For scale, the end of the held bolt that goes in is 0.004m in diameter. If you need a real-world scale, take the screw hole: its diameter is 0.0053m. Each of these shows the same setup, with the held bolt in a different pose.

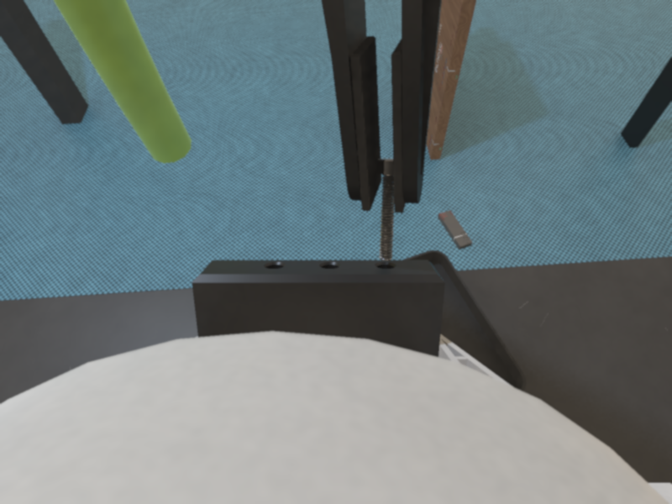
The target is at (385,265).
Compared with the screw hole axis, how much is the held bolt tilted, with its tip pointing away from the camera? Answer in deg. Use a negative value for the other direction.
0
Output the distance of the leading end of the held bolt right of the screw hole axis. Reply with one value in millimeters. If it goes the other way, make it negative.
0.0
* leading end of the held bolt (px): (385,258)
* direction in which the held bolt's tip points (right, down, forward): [0.00, 0.95, 0.31]

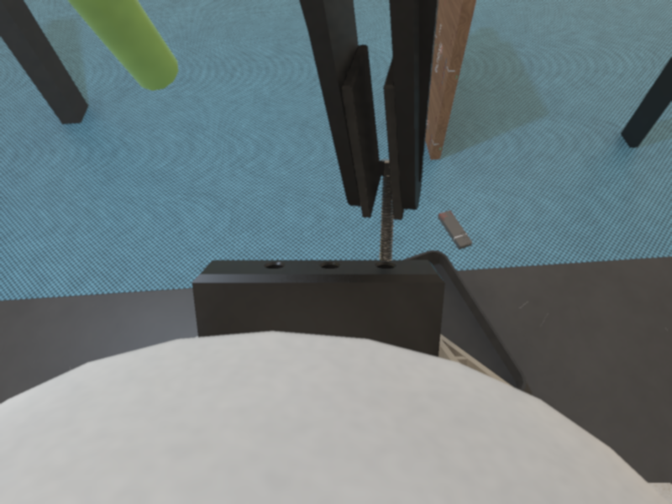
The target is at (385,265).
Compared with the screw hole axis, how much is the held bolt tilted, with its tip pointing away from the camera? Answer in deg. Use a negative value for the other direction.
0
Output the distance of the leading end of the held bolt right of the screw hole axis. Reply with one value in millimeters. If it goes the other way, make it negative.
0.0
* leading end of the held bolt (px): (385,259)
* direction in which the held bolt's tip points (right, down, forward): [0.00, 0.95, 0.31]

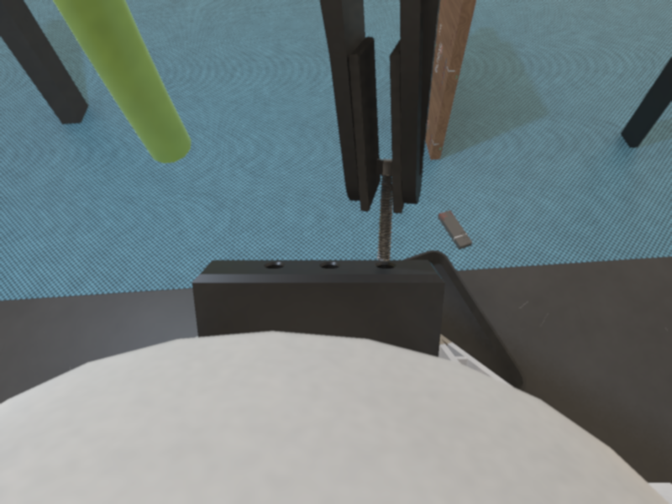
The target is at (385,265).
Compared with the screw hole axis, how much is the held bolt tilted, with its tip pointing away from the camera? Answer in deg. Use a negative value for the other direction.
0
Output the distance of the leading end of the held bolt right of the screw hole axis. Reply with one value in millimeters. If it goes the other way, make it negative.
-0.6
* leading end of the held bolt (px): (383,259)
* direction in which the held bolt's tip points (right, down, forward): [-0.01, 0.95, 0.31]

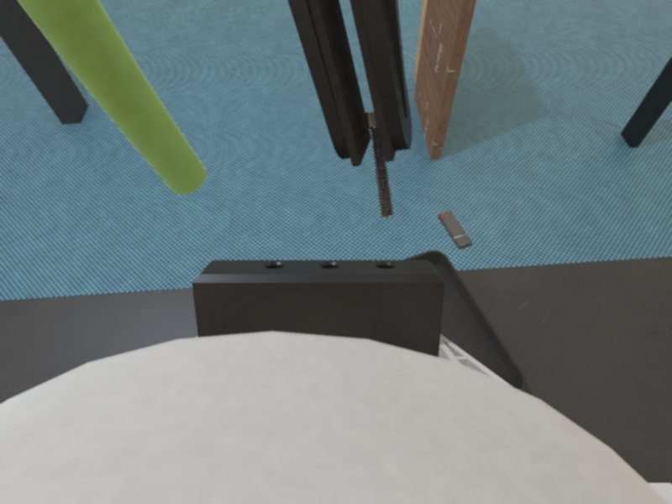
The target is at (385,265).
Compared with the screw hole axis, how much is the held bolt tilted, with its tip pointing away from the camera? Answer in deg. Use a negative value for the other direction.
-1
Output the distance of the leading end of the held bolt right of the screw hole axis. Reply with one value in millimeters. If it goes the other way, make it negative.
0.0
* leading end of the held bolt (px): (387,216)
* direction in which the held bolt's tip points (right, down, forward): [0.16, 0.95, 0.27]

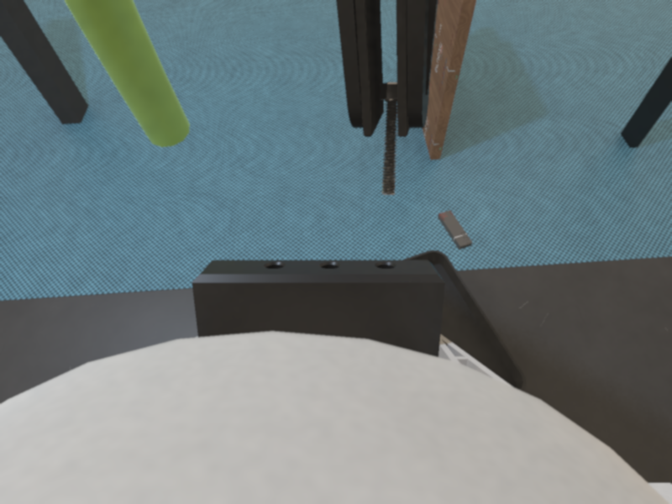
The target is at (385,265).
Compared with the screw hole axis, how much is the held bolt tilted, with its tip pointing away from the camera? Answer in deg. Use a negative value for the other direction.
0
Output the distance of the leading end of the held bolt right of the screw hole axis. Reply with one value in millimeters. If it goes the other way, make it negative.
0.0
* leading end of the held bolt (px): (388,194)
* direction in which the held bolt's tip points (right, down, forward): [0.00, 0.95, 0.31]

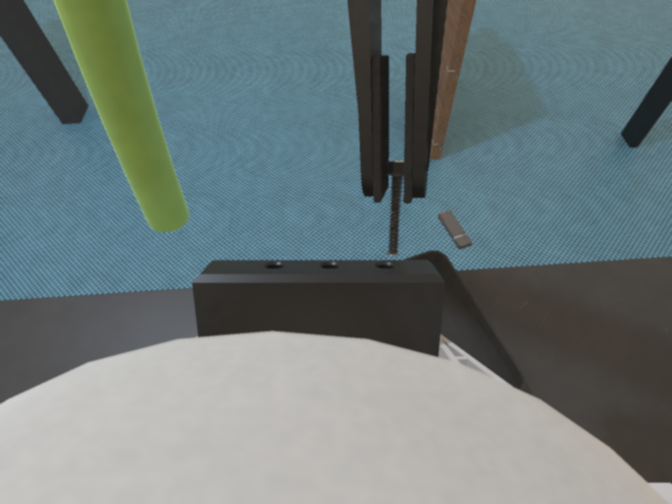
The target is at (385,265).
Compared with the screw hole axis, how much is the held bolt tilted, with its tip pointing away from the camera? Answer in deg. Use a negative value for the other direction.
-14
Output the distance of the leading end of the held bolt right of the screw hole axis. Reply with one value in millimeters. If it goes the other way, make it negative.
+2.1
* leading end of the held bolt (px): (392,255)
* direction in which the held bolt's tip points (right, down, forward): [-0.04, 1.00, 0.08]

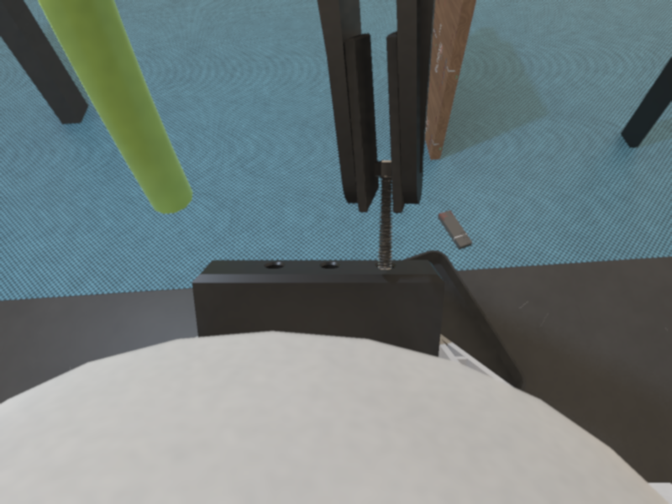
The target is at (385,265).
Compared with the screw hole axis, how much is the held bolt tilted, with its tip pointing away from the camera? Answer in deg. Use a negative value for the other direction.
-9
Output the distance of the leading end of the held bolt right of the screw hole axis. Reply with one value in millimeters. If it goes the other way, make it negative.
-0.1
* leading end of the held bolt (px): (384,268)
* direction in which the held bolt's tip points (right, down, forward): [0.00, 0.99, 0.17]
